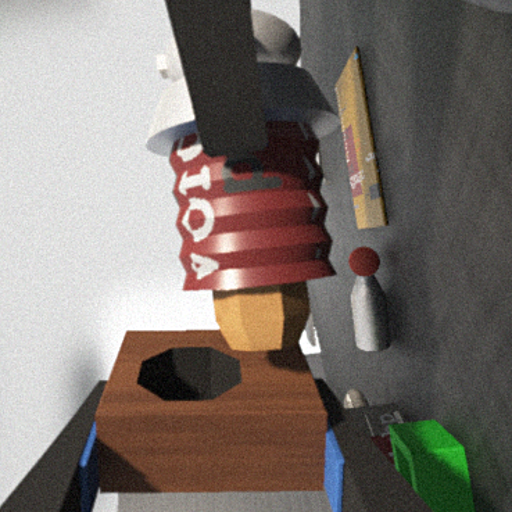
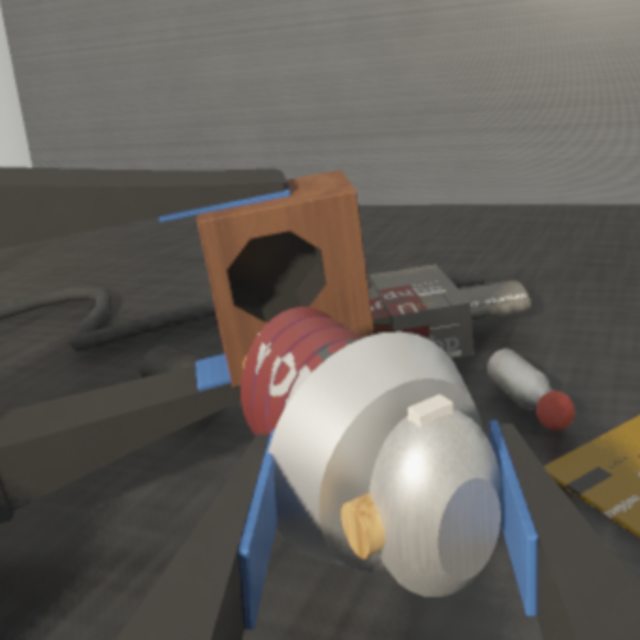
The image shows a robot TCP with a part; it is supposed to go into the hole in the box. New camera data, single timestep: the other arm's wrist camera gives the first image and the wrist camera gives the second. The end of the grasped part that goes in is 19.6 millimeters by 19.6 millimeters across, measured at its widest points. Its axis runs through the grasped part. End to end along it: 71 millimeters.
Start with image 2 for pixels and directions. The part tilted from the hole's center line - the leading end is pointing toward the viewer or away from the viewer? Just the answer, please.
away
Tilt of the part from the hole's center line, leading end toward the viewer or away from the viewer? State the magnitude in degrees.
away, 4.5 degrees
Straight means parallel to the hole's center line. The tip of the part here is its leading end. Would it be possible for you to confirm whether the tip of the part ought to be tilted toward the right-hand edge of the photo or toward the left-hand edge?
It ought to be tilted toward the right-hand edge.
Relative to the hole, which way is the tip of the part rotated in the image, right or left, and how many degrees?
Left, 17.9 degrees
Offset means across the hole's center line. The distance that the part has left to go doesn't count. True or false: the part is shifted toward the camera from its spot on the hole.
False
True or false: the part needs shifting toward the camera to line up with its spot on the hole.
True
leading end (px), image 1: (265, 343)
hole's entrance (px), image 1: (190, 371)
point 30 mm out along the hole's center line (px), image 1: (187, 240)
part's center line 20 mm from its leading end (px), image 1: (254, 248)
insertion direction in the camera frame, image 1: [0.01, 0.98, 0.21]
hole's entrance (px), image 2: (277, 277)
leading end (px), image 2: (275, 359)
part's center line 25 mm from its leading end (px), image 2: (325, 402)
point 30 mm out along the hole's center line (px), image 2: (297, 342)
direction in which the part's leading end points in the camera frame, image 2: [-0.55, -0.14, 0.83]
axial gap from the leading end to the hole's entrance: 8.6 mm
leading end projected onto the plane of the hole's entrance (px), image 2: (270, 340)
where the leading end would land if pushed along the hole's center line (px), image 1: (265, 380)
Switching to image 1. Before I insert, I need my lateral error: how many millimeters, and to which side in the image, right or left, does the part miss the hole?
16.3 mm, right
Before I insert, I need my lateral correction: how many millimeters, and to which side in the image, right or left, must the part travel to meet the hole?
16.3 mm, left
